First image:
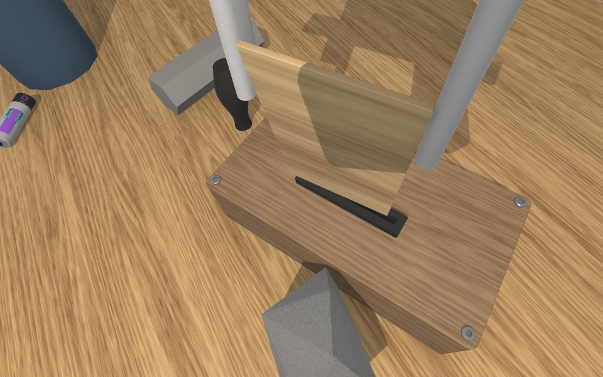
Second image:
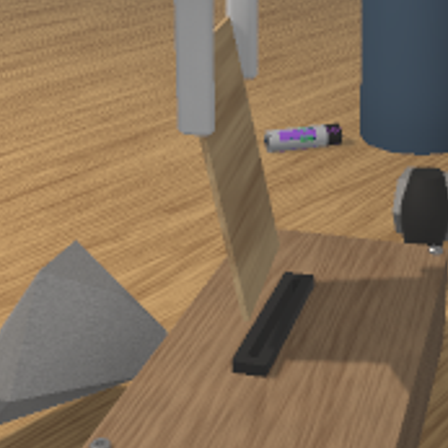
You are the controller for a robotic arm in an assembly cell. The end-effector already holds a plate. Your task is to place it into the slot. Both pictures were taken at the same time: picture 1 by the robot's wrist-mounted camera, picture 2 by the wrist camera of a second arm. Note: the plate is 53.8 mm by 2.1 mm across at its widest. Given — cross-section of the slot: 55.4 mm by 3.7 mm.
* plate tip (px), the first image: (337, 192)
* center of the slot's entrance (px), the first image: (348, 196)
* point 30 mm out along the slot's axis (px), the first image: (352, 165)
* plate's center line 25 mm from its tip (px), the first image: (336, 172)
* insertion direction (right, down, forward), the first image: [0.06, 0.49, 0.87]
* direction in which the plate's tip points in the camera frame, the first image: [0.12, 0.34, 0.93]
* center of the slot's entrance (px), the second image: (276, 314)
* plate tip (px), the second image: (262, 281)
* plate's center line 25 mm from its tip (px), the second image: (248, 217)
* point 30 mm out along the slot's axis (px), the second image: (275, 237)
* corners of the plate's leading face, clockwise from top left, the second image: (274, 246), (279, 246), (249, 321), (243, 321)
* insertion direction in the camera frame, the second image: [0.00, 0.93, 0.37]
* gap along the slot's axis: 10.5 mm
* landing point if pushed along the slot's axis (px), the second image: (263, 307)
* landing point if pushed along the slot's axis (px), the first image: (337, 201)

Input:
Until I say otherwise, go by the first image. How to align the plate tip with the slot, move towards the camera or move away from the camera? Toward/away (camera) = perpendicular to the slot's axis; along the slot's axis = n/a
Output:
away

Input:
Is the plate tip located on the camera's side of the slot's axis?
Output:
yes

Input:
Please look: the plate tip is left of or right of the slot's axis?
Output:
left

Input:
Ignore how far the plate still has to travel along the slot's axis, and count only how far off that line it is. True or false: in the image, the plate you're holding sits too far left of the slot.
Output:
True

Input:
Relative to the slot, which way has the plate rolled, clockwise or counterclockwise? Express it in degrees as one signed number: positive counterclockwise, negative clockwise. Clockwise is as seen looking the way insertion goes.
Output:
+5

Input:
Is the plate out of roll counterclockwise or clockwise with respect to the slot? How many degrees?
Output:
5° counterclockwise

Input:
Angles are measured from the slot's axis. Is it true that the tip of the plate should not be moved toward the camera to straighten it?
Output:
No
